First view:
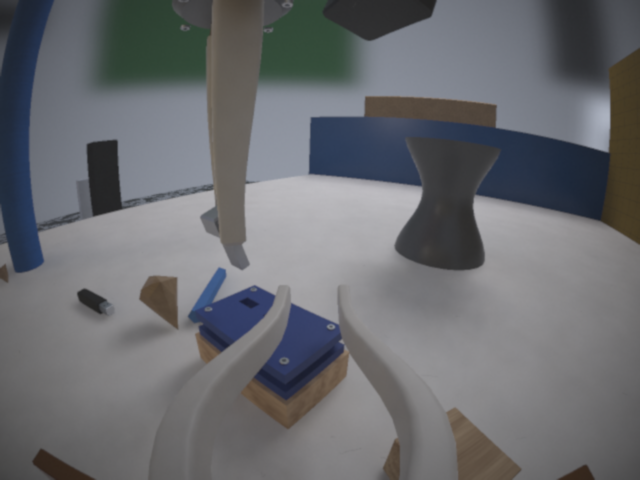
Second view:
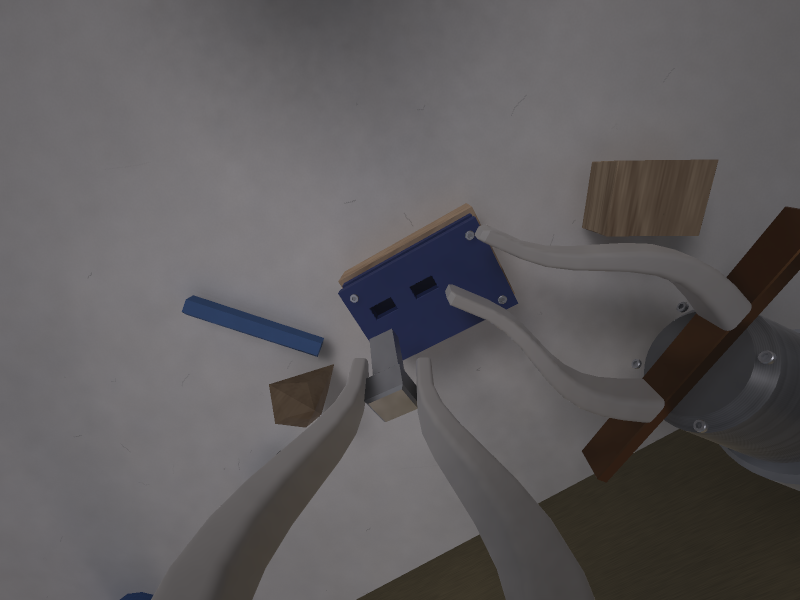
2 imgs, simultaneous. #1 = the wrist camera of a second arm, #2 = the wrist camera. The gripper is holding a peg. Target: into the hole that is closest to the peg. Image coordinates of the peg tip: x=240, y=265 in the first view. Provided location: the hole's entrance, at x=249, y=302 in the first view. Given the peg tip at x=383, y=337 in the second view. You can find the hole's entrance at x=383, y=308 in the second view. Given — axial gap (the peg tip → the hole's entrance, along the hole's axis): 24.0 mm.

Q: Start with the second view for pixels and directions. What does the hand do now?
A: Tilt the peg's tail end 12° left and 16° to the near side, pivoting on its leading end. Move the peg 2.1 mm left and 2.7 mm to the near side. Then push it straight in.

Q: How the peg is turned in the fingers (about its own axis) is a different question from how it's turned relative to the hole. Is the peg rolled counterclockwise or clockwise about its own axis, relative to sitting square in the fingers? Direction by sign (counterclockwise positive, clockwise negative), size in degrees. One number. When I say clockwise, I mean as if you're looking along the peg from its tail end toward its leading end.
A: 25
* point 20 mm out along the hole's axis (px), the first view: x=246, y=270
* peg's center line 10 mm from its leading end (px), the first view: x=234, y=250
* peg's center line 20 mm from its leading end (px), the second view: x=389, y=375
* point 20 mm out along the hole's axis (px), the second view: x=380, y=326
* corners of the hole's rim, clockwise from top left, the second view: x=369, y=308, x=390, y=297, x=397, y=309, x=376, y=319
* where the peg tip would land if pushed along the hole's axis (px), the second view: x=387, y=315
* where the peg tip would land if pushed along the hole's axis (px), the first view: x=244, y=304

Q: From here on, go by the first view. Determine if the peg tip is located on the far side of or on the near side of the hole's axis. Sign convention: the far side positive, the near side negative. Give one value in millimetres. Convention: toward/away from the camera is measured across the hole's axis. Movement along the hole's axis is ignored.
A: -2.0
